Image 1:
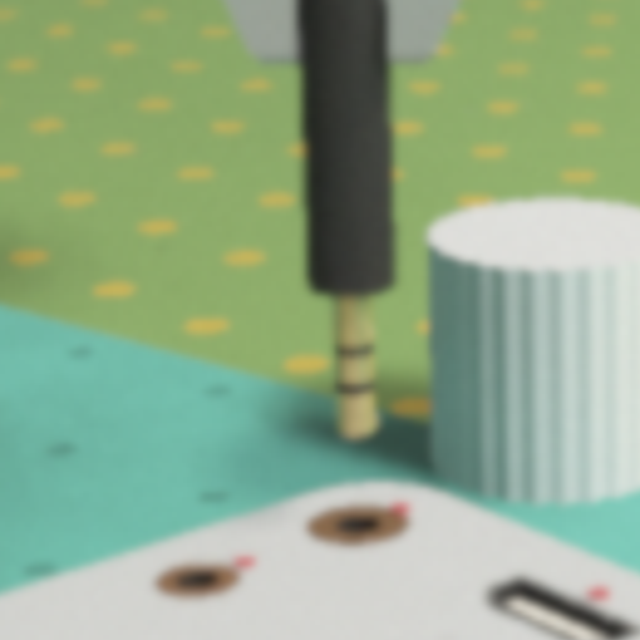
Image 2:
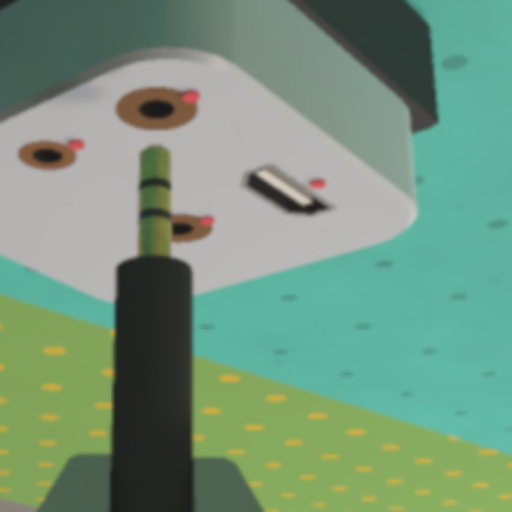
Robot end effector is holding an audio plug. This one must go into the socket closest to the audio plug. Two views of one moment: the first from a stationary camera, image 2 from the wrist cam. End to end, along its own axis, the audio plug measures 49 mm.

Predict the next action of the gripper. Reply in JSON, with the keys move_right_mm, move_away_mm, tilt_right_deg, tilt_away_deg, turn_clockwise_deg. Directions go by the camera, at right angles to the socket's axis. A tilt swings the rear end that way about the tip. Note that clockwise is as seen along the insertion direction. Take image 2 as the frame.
{"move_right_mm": 0.0, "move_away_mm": 3.8, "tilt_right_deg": 0, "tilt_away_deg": 0, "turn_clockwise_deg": 0}
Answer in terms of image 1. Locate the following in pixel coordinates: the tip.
(356,432)
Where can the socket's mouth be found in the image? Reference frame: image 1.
(358,525)
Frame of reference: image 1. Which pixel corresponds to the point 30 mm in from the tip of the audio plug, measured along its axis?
(346,109)
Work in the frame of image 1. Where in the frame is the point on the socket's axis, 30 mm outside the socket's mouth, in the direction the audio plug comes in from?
(348,203)
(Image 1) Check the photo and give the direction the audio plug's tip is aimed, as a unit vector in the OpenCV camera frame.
[-0.02, 0.96, 0.27]
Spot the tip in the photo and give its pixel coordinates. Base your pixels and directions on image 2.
(155,150)
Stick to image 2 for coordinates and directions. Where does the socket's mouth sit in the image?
(156,109)
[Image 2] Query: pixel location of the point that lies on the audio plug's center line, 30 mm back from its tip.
(151,421)
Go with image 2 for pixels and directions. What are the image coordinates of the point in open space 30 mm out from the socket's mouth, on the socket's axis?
(153,361)
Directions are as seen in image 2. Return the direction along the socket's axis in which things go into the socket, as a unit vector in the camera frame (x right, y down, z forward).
[0.04, -0.93, 0.36]
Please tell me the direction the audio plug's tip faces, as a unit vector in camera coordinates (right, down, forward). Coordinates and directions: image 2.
[0.04, -0.93, 0.36]
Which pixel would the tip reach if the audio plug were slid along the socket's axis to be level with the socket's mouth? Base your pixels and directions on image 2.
(156,90)
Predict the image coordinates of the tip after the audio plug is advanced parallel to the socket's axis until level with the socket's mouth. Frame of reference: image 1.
(358,508)
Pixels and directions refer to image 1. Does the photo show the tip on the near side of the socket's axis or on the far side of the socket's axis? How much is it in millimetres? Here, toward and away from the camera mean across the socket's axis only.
far side, 3.8 mm
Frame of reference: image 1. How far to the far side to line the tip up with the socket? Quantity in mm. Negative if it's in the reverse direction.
-3.8
